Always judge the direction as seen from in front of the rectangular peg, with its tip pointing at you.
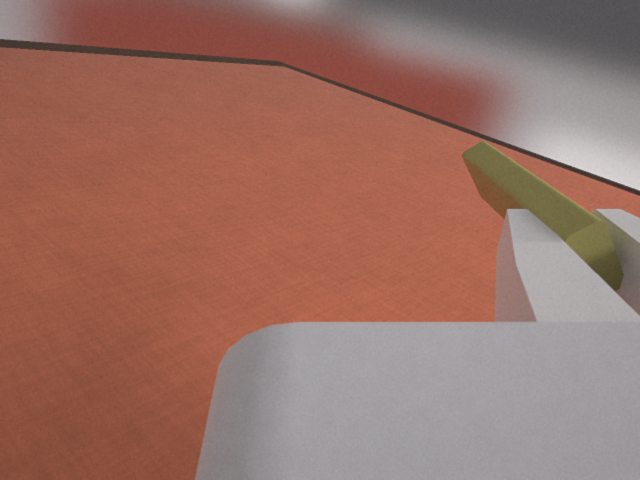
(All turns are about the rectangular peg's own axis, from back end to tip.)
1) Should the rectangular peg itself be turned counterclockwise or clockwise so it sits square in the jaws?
counterclockwise
